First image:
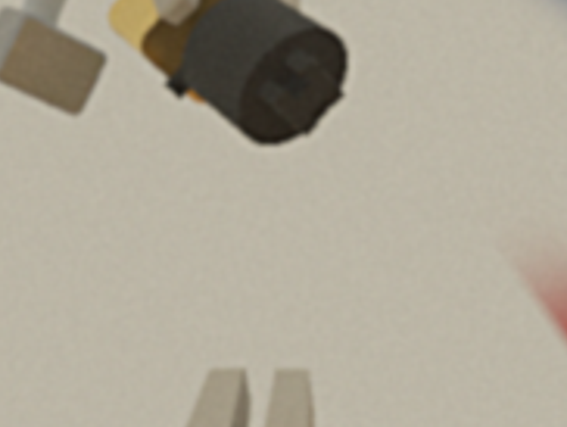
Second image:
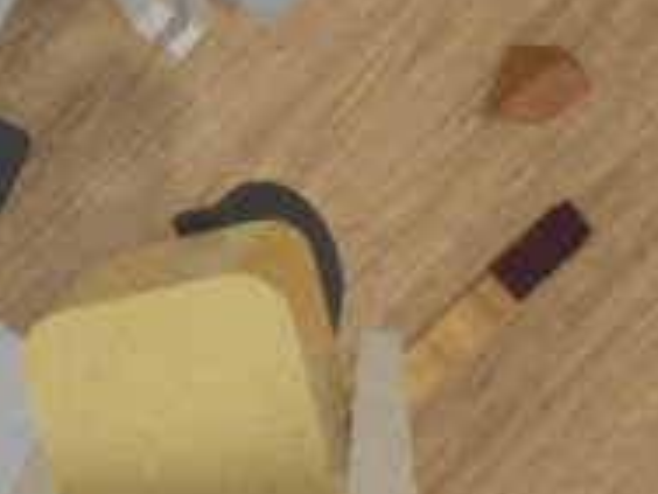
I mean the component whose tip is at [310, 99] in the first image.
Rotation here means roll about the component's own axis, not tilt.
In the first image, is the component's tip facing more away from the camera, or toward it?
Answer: toward
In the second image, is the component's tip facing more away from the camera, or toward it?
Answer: away
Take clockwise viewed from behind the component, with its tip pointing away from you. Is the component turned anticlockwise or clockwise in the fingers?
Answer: anticlockwise
